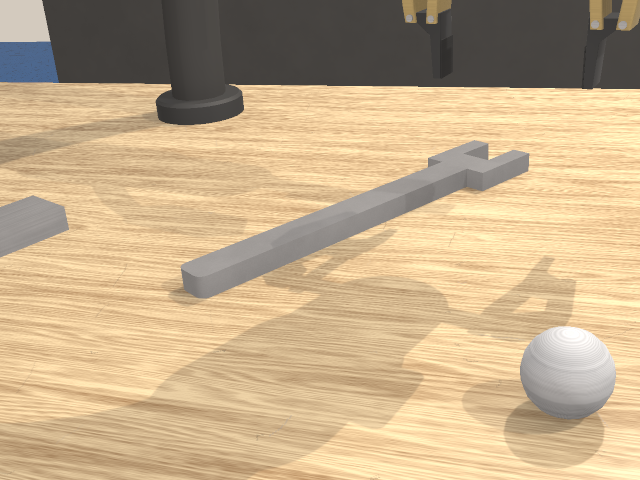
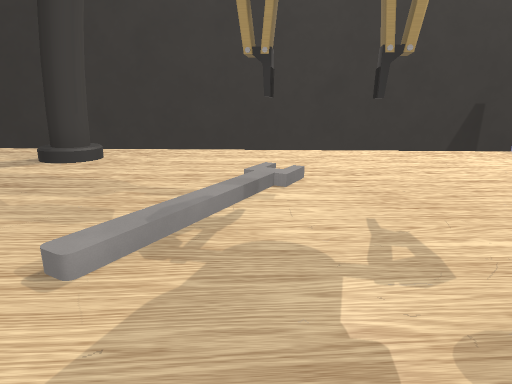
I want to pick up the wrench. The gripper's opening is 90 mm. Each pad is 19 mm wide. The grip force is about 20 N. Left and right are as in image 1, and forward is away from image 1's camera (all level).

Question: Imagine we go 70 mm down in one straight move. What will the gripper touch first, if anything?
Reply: Nothing
